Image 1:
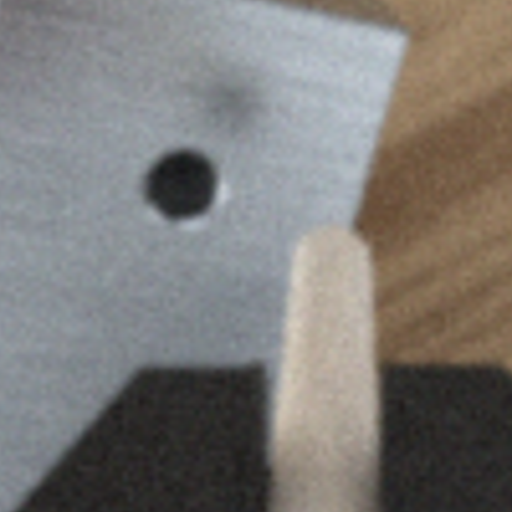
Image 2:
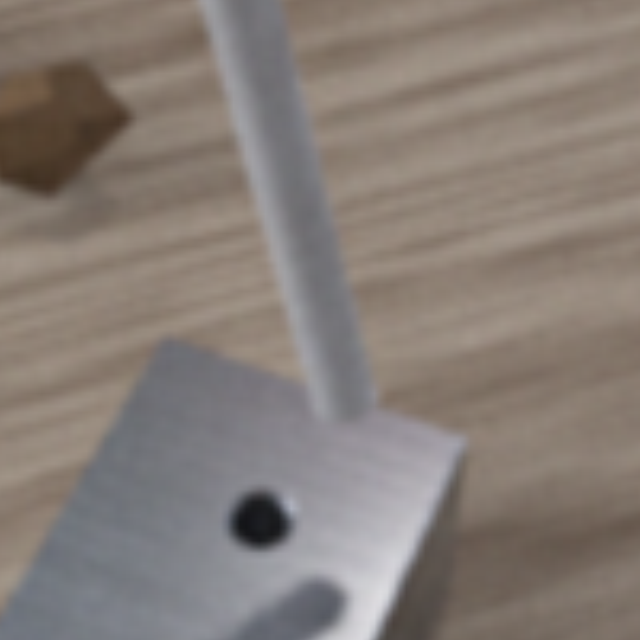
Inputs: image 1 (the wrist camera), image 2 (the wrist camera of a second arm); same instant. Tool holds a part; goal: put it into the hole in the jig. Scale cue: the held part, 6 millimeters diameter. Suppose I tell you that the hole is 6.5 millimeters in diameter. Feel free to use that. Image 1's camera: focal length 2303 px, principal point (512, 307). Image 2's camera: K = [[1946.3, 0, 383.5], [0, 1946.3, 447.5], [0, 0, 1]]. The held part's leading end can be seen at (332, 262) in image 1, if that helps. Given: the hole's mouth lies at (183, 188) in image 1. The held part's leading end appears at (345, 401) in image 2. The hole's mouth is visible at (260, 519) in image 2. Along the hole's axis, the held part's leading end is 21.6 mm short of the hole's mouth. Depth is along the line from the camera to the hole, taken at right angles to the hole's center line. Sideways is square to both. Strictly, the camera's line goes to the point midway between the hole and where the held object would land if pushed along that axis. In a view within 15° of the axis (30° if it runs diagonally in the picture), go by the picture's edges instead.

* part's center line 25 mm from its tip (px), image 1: (329, 337)
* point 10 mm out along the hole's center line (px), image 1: (201, 227)
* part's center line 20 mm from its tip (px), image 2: (303, 238)
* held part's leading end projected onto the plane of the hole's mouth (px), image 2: (344, 522)
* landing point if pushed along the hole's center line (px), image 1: (281, 175)

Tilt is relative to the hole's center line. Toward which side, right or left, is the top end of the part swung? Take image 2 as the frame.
left

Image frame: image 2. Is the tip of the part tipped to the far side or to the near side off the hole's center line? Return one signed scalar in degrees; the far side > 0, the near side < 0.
-11

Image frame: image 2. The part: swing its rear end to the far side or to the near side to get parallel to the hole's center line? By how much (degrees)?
11° to the near side
